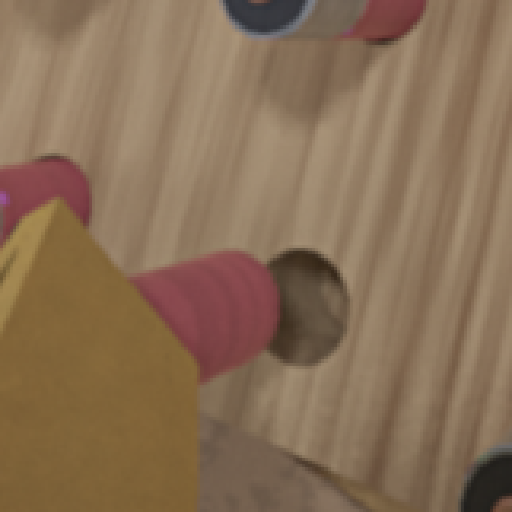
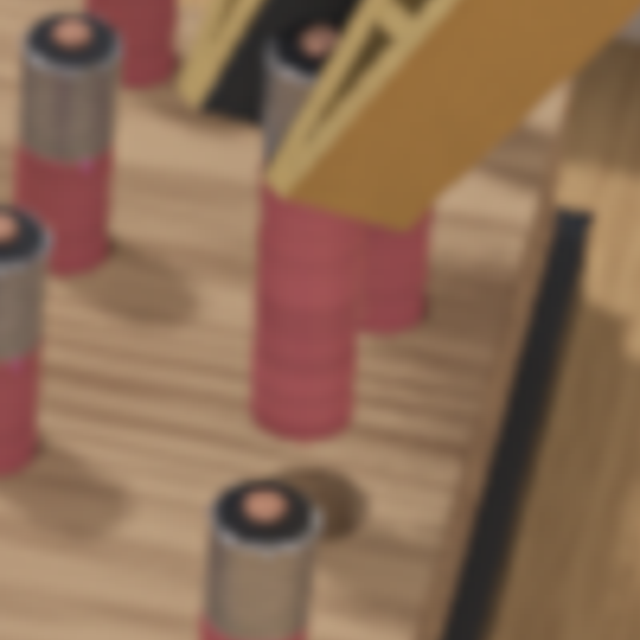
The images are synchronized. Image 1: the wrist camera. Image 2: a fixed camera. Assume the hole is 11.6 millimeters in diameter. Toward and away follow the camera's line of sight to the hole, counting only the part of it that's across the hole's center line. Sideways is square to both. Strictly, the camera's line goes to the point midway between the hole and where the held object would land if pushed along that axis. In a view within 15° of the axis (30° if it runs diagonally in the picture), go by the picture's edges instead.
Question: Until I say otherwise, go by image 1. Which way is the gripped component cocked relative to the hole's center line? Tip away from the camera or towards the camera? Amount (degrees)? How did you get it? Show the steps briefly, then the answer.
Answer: Tip at (231, 306)
10 mm back along its center line: (181, 325)
If it were straight, that would be at (176, 327)
The difference has a component of 5.2 px towards the camera
At about 9.84 px/mm, that's 5.2 / 9.84 = 0.5 mm
Its back end leans asin(0.5 / 10) = 3° that way, so its tip points away from the camera
Final answer: Away, 3°
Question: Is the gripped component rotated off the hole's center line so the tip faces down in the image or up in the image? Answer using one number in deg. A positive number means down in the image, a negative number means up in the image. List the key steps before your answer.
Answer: Tip at (231, 306)
10 mm back along its center line: (181, 325)
If it were straight, that would be at (176, 327)
The difference has a component of 0.6 px up in the image
At about 11.84 px/mm, that's 0.6 / 11.84 = 0.1 mm
Its back end leans asin(0.1 / 10) = 1° that way, so its tip points down in the image
Final answer: 1
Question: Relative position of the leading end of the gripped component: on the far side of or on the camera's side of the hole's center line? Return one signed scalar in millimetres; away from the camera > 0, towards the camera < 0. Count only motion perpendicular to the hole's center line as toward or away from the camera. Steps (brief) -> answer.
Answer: Image 1: tip at (231, 306), hole at (300, 307)
Image 2: tip at (300, 414), hole at (312, 503)
Let g be the gap along the axis, d the offset away from image 1's camera, and s the offset downward in image 1
s ≈ -2.4 mm
In image 1 it looks 6.2 mm out along the axis: 0.47 g + 0.88 d + 0.01 s = 6.2
In image 2 it looks 8.7 mm out along the axis: 0.76 g - 0.57 d + 0.31 s = 8.7
Solving: g = 12.7 mm, d = 0.3 mm
Final answer: 0.3
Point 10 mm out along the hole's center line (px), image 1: (254, 326)
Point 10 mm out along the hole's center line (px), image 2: (319, 427)
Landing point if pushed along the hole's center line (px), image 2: (291, 510)
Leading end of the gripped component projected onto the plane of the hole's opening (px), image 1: (291, 284)
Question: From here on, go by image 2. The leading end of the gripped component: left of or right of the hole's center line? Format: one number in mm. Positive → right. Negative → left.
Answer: -2.0
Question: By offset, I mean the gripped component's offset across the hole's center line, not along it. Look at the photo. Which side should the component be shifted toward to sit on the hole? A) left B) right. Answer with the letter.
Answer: B
